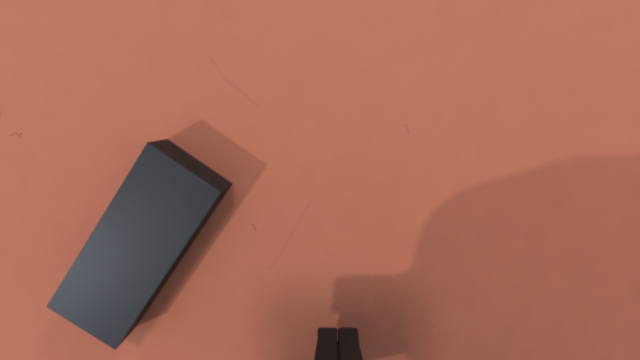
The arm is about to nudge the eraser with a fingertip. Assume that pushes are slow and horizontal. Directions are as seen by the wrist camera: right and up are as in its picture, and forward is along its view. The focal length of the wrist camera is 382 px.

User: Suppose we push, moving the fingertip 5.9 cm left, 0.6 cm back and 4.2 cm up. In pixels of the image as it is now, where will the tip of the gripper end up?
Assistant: (130, 211)

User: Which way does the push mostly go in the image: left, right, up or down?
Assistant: left

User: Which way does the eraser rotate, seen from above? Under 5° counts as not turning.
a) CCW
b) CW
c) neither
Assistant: a

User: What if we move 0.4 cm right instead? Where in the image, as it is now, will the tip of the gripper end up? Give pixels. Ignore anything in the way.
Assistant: (349, 351)
